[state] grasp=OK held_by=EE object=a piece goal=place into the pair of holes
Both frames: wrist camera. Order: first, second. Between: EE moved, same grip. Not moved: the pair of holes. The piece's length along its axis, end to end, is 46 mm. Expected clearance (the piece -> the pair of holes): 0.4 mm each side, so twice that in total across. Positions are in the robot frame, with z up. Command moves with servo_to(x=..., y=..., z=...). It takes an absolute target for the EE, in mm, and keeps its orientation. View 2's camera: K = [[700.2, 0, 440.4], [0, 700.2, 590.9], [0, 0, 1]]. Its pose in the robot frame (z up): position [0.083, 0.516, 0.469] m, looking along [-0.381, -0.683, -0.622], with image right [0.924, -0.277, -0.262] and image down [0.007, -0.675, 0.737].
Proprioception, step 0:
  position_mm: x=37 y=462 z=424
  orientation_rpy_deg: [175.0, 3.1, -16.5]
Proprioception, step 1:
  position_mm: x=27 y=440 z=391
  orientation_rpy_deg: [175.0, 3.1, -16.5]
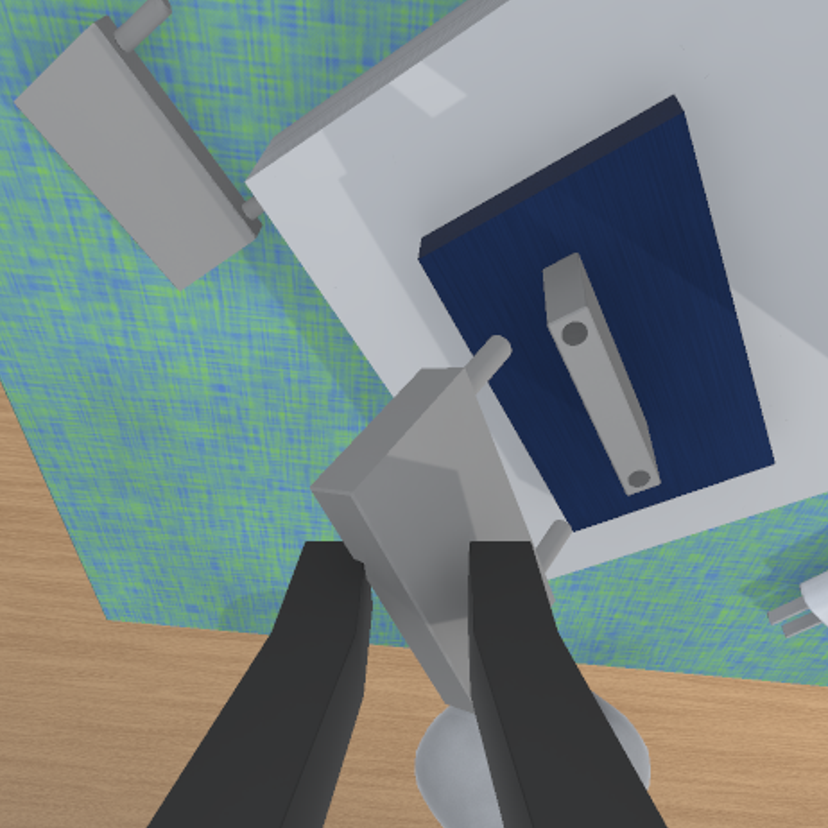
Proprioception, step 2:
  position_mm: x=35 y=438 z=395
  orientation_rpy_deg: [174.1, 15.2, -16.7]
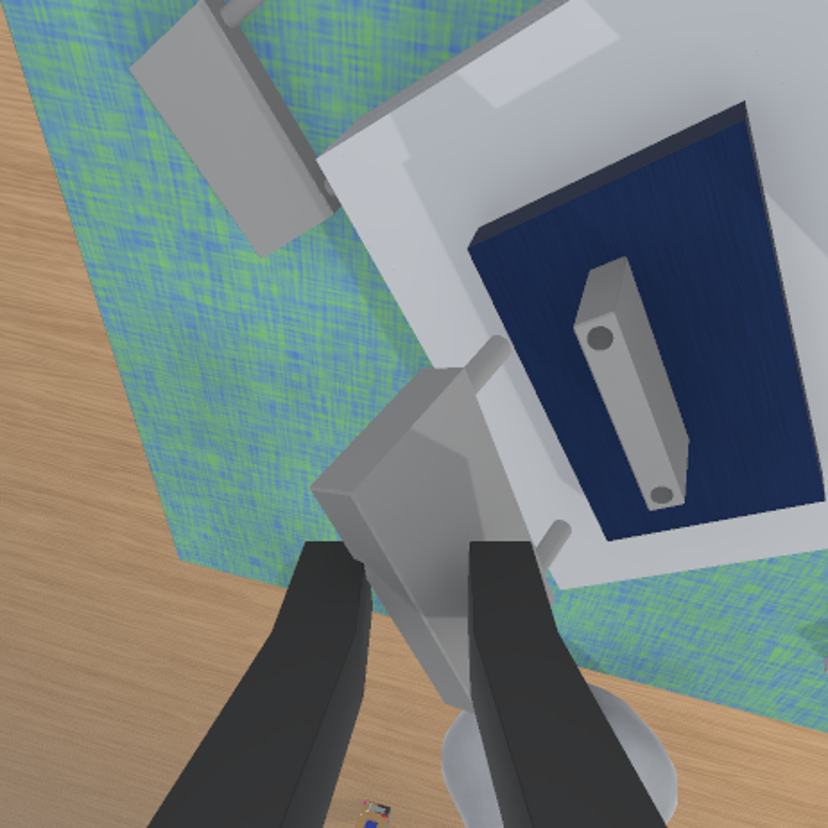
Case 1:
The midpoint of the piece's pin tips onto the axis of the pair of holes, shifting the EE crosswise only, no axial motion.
servo_to(x=50, y=424, z=395)
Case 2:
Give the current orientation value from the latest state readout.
[174.1, 15.2, -16.7]
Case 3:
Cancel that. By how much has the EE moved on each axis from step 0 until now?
x=-2 y=-24 z=-29
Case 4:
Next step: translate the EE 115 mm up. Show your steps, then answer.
Now at x=35 y=438 z=395
Move by x=0 y=0 z=115
x: 35 + 0 = 35
y: 438 + 0 = 438
z: 395 + 115 = 510
=> servo_to(x=35, y=438, z=510)
